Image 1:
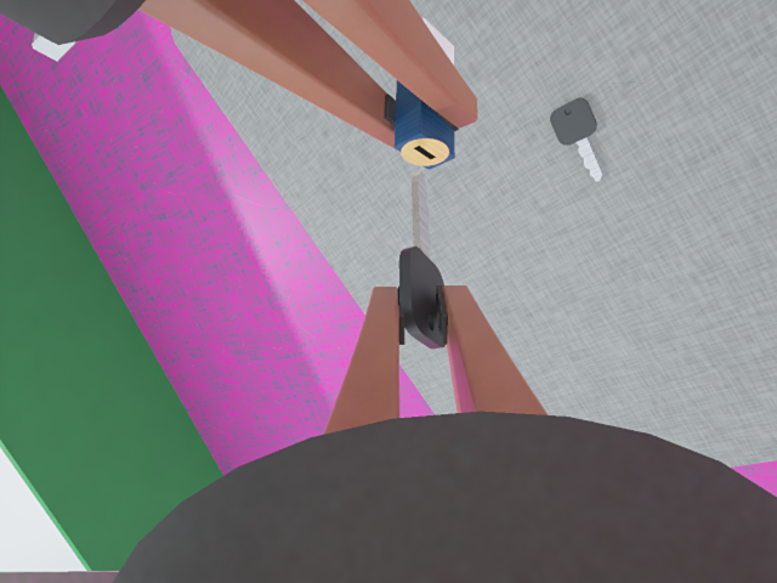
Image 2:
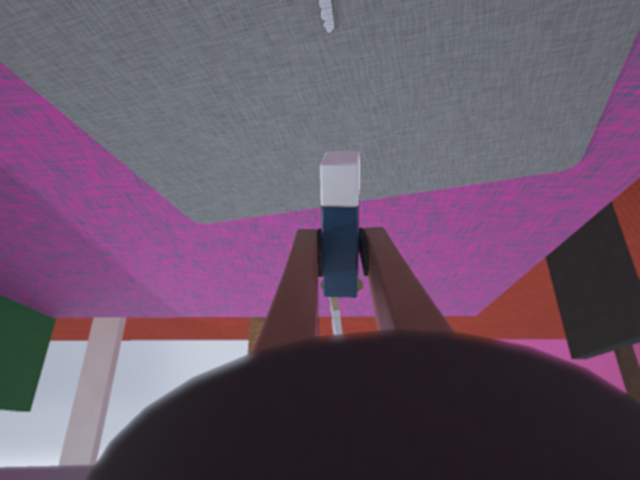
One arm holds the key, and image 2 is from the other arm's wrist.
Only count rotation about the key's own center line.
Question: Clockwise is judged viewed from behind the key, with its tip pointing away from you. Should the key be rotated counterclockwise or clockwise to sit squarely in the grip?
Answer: clockwise
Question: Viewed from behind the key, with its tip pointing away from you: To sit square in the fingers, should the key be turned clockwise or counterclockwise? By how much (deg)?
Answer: 26 degrees clockwise
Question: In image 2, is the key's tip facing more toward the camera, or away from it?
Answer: toward
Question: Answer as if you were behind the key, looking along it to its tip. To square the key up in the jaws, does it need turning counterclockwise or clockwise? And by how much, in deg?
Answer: 26 degrees clockwise
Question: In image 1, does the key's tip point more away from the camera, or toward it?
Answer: away
